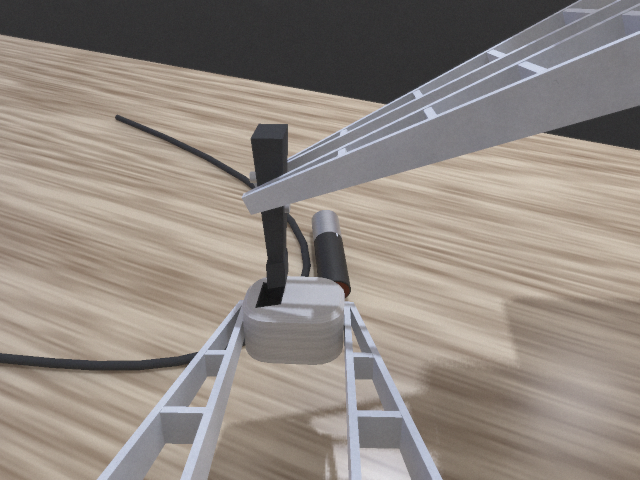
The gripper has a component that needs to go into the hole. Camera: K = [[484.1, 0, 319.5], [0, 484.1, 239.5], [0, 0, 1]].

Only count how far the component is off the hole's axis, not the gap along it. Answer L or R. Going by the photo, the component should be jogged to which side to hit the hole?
L
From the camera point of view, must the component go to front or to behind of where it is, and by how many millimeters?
To front, 5 mm
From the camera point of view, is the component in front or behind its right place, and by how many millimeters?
Behind, 5 mm
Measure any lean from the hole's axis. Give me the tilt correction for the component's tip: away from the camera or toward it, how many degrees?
Toward the camera, 3°
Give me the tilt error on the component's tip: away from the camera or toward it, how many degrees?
Away from the camera, 3°
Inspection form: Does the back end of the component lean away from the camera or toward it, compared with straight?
The back end leans 3° toward the camera.
